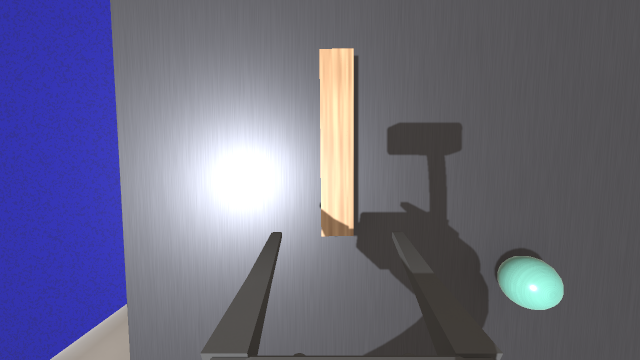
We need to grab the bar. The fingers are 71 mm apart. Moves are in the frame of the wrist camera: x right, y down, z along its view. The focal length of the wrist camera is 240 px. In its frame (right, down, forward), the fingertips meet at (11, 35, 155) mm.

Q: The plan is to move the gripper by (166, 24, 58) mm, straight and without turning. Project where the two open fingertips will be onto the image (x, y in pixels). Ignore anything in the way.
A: (480, 247) and (560, 246)

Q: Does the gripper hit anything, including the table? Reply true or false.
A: false
